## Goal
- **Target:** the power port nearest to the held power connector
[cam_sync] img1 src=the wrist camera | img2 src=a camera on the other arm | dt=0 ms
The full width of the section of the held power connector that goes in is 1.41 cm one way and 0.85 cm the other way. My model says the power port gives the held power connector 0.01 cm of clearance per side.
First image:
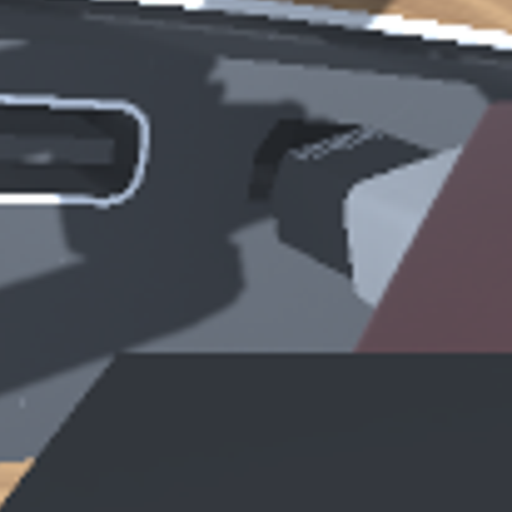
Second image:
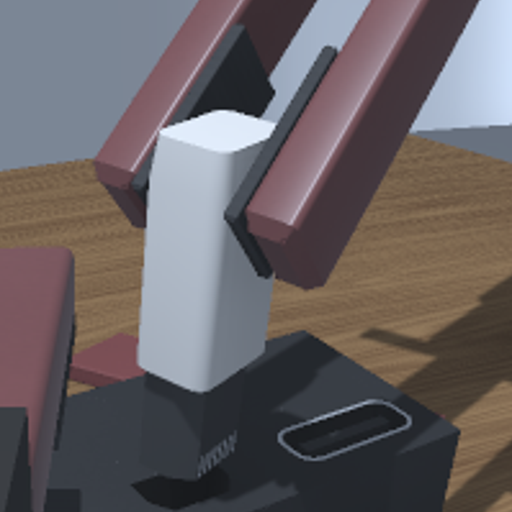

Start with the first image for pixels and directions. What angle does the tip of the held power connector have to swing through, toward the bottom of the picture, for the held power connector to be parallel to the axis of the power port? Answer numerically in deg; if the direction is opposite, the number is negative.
-2.2
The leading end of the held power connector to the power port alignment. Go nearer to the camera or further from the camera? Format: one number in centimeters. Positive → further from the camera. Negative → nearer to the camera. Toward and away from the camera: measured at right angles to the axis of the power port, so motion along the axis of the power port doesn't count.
0.06
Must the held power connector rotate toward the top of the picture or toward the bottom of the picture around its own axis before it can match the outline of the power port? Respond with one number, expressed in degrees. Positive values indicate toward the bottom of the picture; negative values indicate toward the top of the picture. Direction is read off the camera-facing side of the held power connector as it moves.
-19.4
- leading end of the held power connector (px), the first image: (329, 178)
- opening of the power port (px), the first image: (312, 162)
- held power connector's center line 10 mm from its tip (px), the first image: (384, 202)
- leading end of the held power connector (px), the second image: (191, 455)
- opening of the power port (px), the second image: (186, 485)
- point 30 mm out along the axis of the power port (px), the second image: (199, 301)
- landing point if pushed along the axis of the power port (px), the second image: (189, 482)
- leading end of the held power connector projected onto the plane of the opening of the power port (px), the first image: (305, 166)
